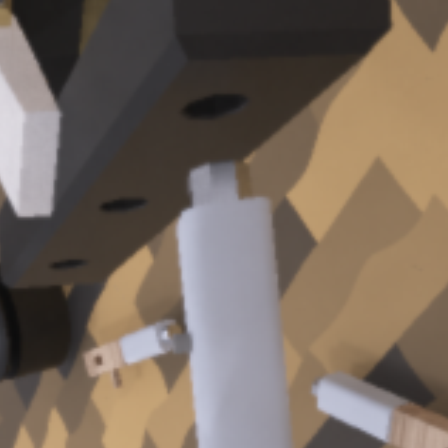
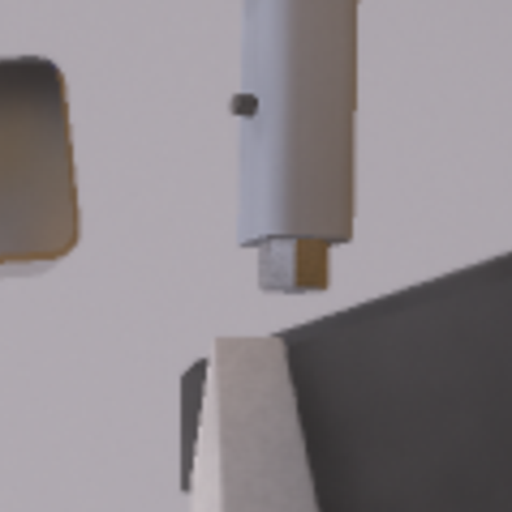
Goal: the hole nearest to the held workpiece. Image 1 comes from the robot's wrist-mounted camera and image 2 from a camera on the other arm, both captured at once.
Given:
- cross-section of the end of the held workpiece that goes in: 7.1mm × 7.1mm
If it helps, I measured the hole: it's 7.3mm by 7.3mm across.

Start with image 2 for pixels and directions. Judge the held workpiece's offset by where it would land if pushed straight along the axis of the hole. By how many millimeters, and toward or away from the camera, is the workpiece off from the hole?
1.2 mm toward the camera.
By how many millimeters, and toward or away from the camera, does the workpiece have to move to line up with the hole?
1.2 mm away from the camera.
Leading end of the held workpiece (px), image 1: [217, 169]
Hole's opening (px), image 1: [214, 107]
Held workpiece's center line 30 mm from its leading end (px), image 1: [241, 414]
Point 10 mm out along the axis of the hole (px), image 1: [221, 191]
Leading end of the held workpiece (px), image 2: [293, 290]
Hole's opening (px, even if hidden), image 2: [288, 354]
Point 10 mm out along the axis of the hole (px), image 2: [288, 265]
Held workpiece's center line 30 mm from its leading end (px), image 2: [298, 23]
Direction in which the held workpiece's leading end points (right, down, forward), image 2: [-0.02, 1.00, -0.01]
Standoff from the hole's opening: 7.1 mm
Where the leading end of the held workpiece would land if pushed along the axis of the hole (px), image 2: [293, 353]
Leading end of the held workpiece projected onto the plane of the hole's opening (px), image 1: [213, 111]
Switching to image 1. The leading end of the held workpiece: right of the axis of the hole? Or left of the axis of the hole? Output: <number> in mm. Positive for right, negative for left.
-0.2
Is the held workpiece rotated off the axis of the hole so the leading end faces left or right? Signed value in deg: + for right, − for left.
-1
